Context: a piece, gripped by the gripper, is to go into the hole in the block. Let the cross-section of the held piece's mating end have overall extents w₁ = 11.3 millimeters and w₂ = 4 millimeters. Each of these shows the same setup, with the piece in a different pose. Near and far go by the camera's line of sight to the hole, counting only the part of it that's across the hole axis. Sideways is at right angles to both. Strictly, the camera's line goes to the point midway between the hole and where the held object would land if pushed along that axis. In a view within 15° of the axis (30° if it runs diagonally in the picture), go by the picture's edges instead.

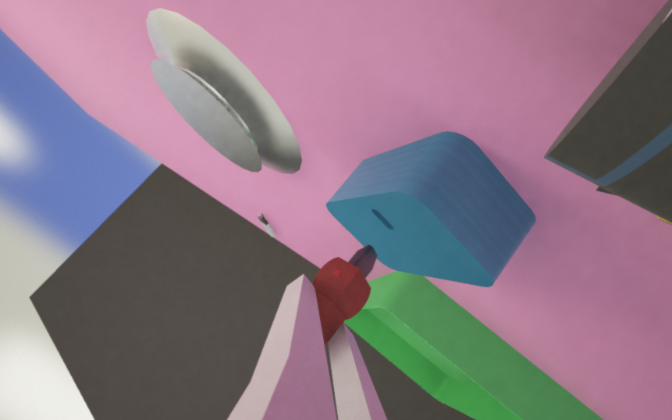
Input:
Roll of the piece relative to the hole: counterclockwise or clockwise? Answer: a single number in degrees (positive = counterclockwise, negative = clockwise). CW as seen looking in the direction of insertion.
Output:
-32.0

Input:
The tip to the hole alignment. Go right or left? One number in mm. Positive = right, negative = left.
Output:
-4

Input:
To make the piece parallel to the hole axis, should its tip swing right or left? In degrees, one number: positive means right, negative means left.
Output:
-0.9

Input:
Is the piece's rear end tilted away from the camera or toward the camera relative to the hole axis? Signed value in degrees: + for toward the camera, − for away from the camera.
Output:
1.5

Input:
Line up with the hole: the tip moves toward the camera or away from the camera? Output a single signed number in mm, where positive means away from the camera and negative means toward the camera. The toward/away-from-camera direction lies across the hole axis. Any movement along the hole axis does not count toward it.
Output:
6
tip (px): (372, 250)
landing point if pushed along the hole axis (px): (395, 221)

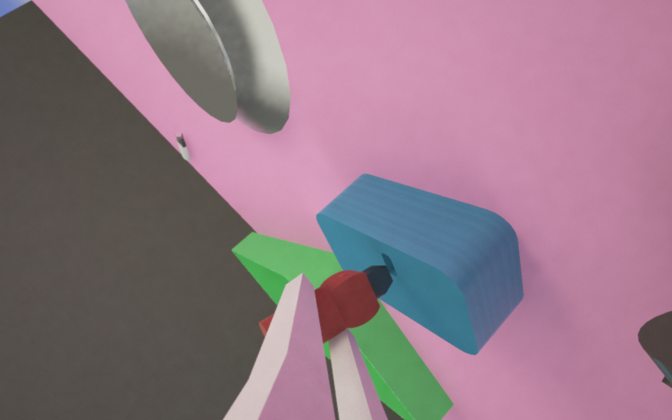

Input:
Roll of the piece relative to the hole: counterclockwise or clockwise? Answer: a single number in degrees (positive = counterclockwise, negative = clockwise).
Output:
25.5

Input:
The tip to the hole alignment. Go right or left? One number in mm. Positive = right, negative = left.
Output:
-2

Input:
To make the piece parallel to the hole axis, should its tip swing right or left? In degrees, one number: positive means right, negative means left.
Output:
-12.1

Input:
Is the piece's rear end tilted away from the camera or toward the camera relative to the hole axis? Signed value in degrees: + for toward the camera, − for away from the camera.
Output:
6.3

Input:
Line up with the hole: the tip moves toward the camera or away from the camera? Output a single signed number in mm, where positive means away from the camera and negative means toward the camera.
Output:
-1
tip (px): (388, 273)
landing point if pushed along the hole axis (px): (392, 269)

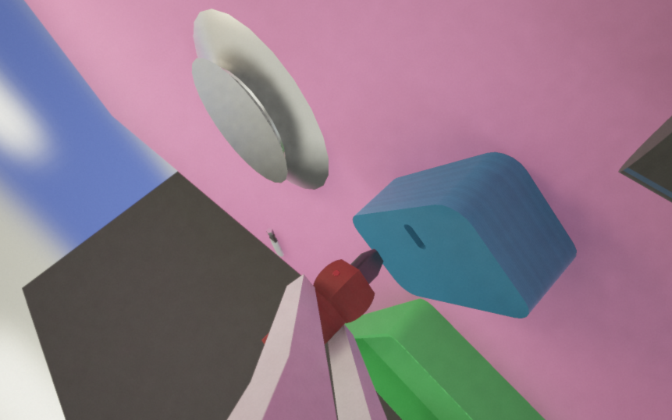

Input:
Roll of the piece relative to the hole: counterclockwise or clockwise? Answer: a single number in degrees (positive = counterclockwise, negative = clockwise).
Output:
-22.9

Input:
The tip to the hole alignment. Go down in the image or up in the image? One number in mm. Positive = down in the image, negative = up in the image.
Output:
4

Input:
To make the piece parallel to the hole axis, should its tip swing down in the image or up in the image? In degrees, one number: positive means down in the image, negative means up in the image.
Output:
1.2

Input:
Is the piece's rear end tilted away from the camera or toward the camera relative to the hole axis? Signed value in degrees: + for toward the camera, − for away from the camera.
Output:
-5.0

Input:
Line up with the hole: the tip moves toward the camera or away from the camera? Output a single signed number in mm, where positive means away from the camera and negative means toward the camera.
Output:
3
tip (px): (378, 255)
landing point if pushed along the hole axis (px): (408, 225)

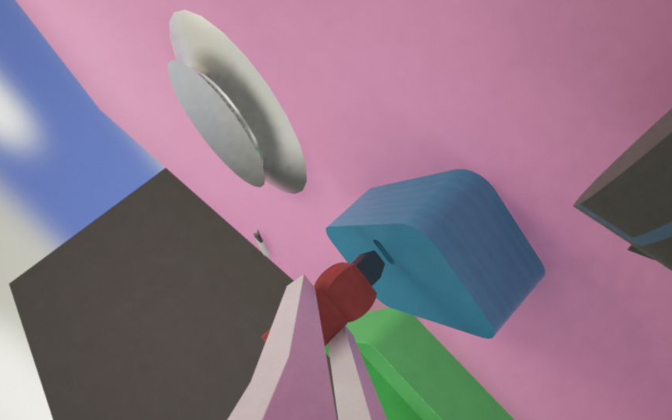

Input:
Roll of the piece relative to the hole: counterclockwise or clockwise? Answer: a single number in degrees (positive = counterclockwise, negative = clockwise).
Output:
0.0

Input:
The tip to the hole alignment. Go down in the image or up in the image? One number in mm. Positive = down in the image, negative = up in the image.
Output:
0

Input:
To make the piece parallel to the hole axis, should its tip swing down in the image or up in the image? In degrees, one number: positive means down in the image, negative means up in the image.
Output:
0.0

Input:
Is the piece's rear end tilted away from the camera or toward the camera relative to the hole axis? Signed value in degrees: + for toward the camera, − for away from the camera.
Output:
0.0

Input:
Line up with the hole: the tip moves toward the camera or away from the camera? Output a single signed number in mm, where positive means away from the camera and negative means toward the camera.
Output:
0
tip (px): (378, 257)
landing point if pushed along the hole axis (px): (384, 252)

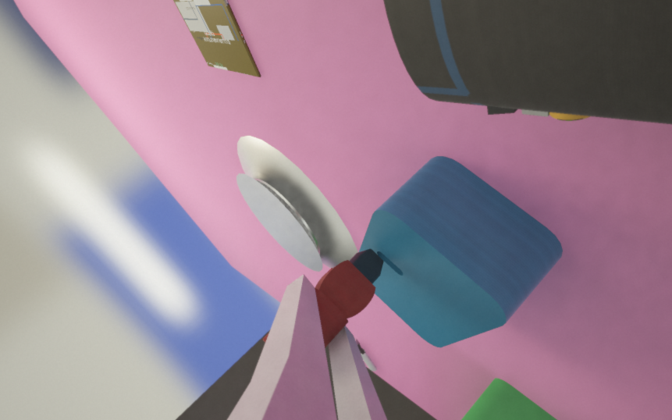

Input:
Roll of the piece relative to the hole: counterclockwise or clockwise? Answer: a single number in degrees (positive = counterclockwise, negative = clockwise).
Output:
-12.7

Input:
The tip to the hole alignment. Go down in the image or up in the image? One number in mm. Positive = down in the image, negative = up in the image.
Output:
5

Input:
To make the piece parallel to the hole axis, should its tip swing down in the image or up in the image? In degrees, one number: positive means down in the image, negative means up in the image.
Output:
2.3

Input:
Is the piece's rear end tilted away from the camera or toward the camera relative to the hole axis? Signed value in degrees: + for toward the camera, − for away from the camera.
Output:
1.1

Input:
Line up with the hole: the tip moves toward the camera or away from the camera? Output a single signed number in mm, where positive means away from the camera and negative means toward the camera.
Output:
0
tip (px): (376, 255)
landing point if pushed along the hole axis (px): (378, 253)

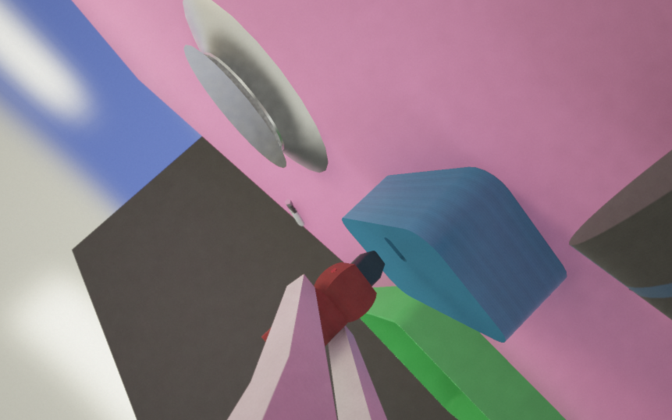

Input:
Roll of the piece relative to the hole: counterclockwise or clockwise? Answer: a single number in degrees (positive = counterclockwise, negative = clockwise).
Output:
0.0

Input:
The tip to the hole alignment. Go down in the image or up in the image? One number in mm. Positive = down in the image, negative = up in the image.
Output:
2

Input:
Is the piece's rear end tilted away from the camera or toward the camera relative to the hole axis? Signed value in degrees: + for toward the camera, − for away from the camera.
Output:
9.3

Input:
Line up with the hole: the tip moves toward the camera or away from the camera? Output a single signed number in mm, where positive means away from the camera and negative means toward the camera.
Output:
-3
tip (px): (378, 257)
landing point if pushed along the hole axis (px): (390, 246)

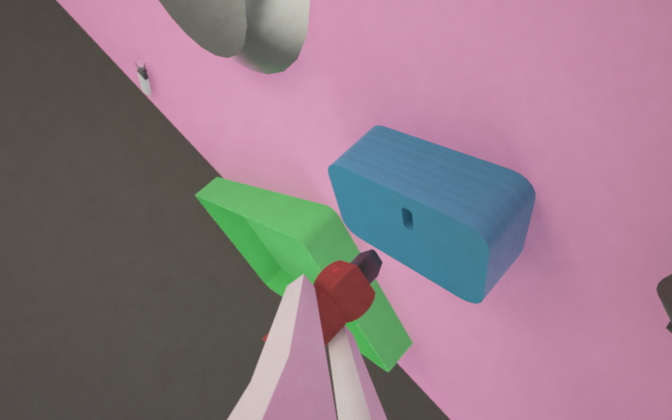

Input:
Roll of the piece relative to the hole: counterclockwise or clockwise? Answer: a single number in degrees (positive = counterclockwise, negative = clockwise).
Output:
25.9

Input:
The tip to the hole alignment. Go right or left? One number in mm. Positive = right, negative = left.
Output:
-1

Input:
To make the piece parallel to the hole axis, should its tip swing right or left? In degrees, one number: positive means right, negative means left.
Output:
0.0

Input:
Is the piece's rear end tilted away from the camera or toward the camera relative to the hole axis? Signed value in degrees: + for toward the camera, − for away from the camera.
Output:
0.0

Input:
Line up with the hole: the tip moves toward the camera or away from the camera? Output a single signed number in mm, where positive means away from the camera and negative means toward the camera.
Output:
-1
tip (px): (377, 256)
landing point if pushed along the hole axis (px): (409, 222)

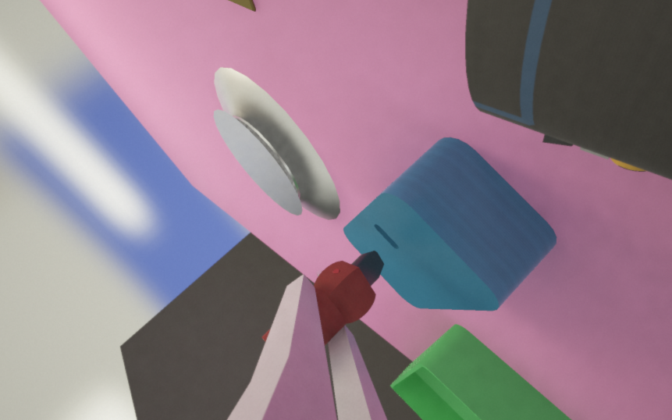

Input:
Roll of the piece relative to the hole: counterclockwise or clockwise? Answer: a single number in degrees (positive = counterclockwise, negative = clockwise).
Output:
-29.4

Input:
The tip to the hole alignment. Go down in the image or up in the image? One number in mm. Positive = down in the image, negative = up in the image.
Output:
-3

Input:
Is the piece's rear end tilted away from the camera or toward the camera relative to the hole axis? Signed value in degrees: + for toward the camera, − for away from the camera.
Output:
3.8
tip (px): (378, 257)
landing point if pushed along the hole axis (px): (392, 244)
